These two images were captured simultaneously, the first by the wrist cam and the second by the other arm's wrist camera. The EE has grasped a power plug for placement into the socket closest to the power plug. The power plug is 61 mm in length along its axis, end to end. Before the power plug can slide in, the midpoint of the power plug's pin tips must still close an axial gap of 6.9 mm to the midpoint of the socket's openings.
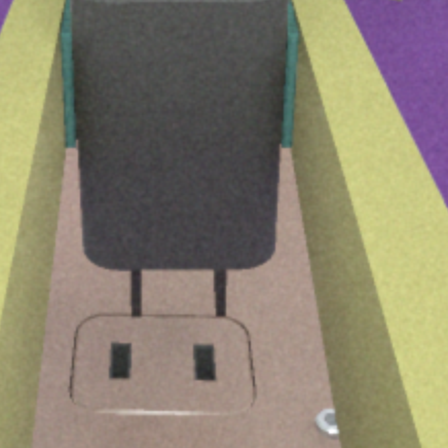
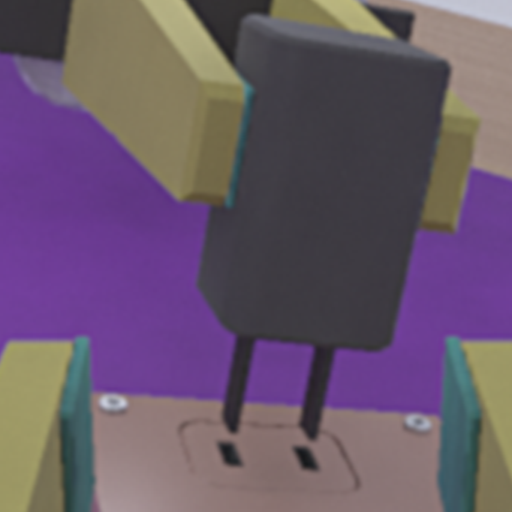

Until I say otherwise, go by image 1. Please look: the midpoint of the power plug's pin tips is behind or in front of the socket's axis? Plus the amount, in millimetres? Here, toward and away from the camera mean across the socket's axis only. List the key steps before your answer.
Image 1: leading end at [178, 303], socket at [162, 361]
Image 2: leading end at [268, 431], socket at [268, 456]
Let g be the gap along the axis, d the offset away from image 1's camera, and s the offset to the right in image 1
s ≈ 2.1 mm
In image 1 it looks 8.4 mm out along the axis: 0.76 g + 0.65 d - 0.01 s = 8.4
In image 2 it looks 3.8 mm out along the axis: 0.89 g - 0.44 d - 0.12 s = 3.8
Solving: g = 6.9 mm, d = 4.8 mm
Answer: behind, 4.8 mm

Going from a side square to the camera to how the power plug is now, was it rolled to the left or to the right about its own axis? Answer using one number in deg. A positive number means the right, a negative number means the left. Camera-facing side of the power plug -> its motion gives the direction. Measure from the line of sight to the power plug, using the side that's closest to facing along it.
1

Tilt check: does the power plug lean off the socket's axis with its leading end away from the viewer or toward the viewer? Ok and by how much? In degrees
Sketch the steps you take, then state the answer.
If it were straight, the power plug would be seen about 52° from end-on
It's seen about 46° from end-on
Its rear end leans 52 - 46 = 6° toward the viewer, so its leading end points away from the viewer
Answer: away, 6°

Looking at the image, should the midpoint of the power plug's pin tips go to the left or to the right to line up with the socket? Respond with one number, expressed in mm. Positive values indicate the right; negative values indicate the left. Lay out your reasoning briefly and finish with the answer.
Leading end at [178, 303], socket at [162, 361]
Gap along the axis ≈ 6.9 mm
Pushed straight in, it lands at [176, 340]
Its miss has a component of 13.7 px to the right
Scale that way ≈ 6.53 px/mm
Offset = 13.7 / 6.53 = 2.1 mm
Answer: -2.1

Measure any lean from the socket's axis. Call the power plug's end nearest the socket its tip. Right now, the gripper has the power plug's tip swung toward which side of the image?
Right
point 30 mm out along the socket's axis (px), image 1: [167, 190]
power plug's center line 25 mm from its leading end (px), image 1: [178, 172]
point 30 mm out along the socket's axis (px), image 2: [302, 284]
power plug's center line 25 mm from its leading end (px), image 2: [298, 277]
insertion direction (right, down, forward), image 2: [-0.17, 0.91, 0.39]
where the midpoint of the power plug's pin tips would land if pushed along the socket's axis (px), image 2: [260, 470]

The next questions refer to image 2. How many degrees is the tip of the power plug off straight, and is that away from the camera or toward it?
7°, toward the camera

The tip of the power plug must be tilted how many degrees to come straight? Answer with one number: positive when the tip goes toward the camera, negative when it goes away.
-7°
